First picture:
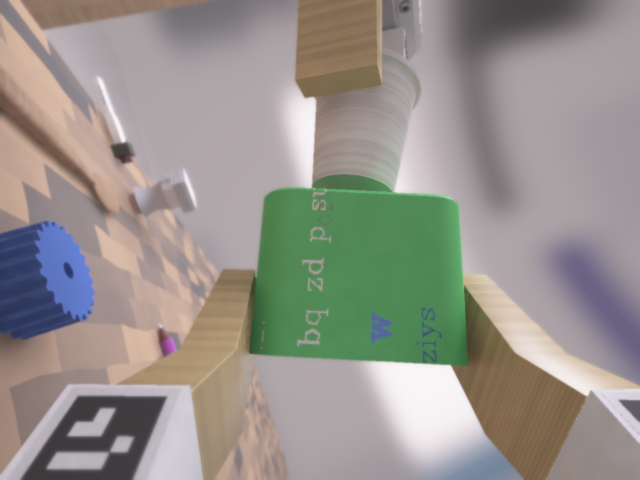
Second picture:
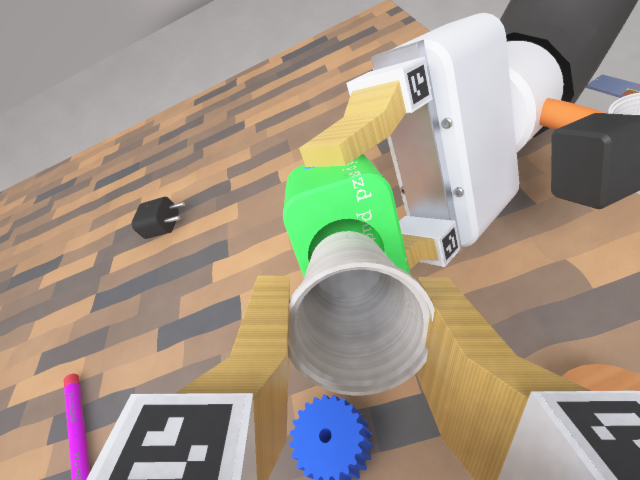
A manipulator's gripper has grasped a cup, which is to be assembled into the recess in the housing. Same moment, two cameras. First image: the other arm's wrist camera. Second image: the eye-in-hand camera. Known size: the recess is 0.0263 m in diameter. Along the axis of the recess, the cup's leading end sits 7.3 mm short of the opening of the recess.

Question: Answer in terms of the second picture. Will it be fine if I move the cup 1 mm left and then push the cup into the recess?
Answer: No. That move goes the wrong way. Tilt the cup's tail end 6 deg away from the camera, pivoting on its tip. Shift the cup 1 mm right. Then slide it straight in.
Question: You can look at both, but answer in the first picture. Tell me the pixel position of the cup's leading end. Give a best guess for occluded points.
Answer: (351, 193)
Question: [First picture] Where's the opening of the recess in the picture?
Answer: (353, 216)
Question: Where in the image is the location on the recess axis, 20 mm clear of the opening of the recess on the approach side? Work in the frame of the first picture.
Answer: (354, 154)
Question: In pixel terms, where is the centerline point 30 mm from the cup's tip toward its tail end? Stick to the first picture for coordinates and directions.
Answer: (363, 108)
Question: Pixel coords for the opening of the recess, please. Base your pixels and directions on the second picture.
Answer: (346, 254)
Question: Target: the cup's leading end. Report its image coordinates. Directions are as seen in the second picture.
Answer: (347, 266)
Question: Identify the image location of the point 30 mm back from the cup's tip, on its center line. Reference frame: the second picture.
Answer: (356, 315)
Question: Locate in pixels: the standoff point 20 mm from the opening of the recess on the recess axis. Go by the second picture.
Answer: (354, 285)
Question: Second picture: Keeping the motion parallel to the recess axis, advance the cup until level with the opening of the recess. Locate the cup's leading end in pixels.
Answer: (344, 256)
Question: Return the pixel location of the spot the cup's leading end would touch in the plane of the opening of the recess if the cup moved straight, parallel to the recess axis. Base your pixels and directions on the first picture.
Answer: (351, 217)
